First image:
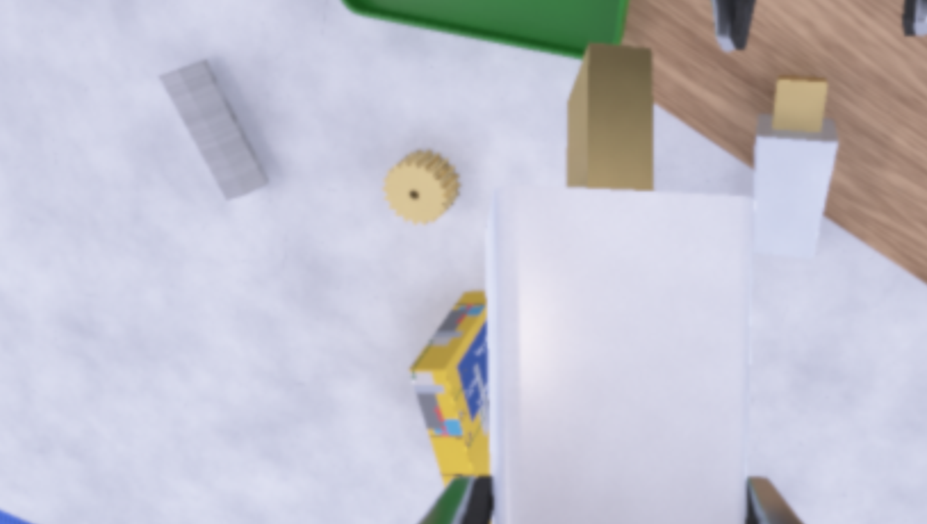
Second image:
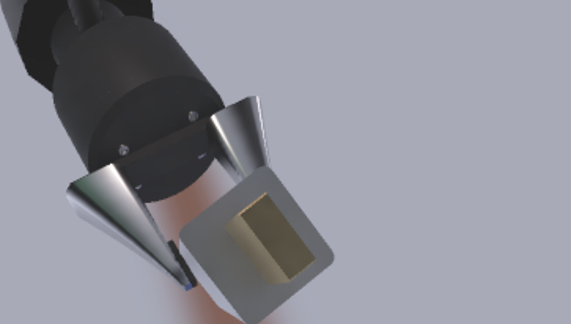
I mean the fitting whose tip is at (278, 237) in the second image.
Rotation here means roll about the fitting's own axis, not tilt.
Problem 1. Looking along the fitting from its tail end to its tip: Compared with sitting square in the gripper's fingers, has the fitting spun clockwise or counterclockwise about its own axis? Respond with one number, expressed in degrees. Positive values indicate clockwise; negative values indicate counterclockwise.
11
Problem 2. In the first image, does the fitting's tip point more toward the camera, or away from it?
away
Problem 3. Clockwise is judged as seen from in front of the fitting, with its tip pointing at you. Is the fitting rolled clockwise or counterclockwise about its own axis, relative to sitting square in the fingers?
counterclockwise
